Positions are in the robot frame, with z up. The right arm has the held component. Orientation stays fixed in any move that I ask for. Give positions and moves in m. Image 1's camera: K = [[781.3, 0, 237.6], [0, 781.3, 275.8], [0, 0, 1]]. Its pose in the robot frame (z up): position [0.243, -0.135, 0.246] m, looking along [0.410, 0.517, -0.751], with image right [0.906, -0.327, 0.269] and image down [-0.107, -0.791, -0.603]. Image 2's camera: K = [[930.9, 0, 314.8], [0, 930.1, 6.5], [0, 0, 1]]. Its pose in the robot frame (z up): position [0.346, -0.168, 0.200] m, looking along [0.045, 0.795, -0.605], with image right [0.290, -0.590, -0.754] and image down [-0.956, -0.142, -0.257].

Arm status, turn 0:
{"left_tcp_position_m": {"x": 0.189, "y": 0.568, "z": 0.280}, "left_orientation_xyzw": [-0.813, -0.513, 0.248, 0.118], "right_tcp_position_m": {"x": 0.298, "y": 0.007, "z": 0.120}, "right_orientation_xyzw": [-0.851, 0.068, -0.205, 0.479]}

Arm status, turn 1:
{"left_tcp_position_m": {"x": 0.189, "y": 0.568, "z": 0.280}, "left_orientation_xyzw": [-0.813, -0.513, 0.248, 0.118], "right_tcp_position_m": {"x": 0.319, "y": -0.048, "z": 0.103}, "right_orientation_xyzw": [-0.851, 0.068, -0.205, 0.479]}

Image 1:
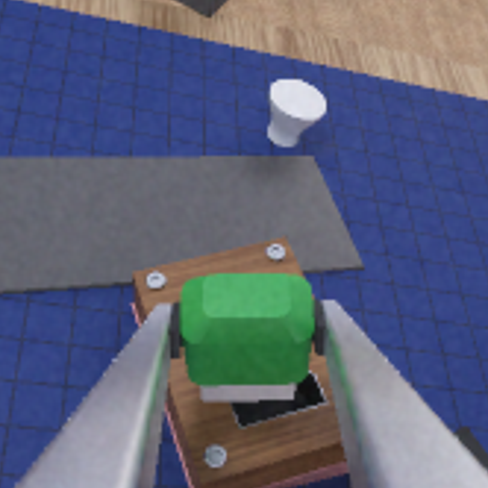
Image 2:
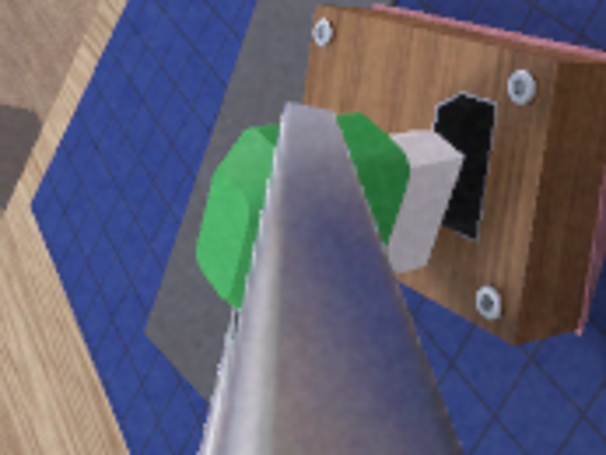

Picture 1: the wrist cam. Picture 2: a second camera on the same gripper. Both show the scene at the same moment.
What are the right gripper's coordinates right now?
{"x": 0.319, "y": -0.048, "z": 0.103}
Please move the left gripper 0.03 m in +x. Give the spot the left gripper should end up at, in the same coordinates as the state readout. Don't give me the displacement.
{"x": 0.219, "y": 0.568, "z": 0.280}
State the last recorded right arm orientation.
[-0.851, 0.068, -0.205, 0.479]
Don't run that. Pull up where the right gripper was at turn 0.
{"x": 0.298, "y": 0.007, "z": 0.120}
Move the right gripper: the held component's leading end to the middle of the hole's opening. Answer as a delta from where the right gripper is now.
{"x": 0.007, "y": -0.004, "z": -0.002}
